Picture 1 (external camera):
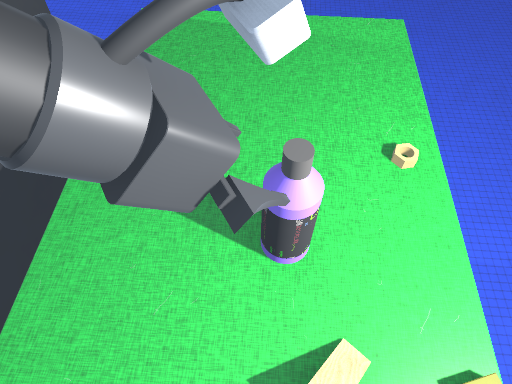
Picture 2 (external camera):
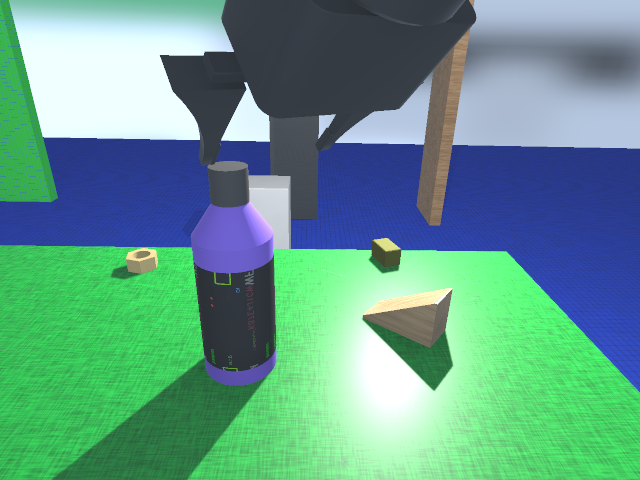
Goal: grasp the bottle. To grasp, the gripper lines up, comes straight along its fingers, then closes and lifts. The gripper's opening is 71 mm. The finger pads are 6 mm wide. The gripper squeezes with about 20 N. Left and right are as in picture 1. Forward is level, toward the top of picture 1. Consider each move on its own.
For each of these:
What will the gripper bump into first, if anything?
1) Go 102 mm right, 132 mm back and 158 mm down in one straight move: Nothing
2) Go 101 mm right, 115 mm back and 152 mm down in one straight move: Nothing
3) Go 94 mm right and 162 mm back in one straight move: Nothing
